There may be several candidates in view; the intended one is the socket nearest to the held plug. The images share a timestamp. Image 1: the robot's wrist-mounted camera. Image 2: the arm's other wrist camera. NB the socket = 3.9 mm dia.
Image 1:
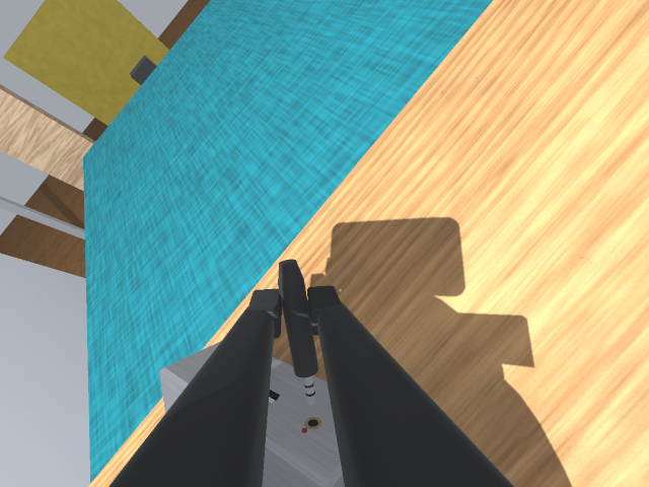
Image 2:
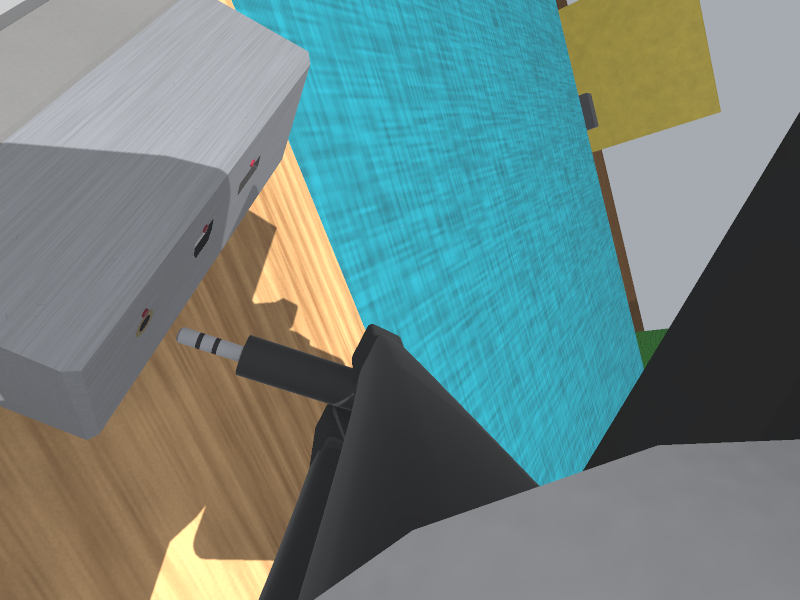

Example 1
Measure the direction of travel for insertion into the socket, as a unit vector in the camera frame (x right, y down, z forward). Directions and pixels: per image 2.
[-0.88, -0.44, -0.17]
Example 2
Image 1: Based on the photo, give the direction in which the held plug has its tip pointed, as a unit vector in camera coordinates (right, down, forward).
[0.15, 0.97, 0.21]
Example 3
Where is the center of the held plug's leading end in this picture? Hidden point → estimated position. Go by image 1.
[312, 403]
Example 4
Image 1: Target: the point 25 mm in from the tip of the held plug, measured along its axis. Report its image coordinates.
[301, 342]
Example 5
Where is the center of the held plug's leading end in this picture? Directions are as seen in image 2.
[178, 334]
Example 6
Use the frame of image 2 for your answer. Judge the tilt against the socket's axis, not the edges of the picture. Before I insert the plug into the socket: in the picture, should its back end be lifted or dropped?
Dropped
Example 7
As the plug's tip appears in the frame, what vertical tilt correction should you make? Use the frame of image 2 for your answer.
Tip tilted up
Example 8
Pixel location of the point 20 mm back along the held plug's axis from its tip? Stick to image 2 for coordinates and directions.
[270, 363]
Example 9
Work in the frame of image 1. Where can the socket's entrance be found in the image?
[313, 423]
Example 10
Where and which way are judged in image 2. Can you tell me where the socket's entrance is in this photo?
[144, 323]
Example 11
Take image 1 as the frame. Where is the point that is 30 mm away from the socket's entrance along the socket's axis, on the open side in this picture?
[310, 348]
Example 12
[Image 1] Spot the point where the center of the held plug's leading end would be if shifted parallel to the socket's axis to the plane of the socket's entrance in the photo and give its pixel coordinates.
[313, 418]
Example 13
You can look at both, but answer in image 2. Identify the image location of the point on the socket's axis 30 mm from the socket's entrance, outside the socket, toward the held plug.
[279, 382]
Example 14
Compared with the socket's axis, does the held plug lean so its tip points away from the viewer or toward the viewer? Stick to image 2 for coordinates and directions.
away
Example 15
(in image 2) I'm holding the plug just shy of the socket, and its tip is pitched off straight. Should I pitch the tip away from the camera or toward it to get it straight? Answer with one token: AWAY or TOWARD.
TOWARD
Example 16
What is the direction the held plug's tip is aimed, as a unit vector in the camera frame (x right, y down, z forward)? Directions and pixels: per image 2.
[-0.93, -0.33, -0.15]
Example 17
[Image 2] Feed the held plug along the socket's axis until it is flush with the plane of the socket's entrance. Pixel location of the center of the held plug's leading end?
[148, 320]
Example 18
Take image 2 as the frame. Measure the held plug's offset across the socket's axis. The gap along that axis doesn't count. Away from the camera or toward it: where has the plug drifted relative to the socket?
Away from it
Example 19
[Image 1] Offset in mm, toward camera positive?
-2.4 mm
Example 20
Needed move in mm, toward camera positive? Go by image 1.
2.4 mm
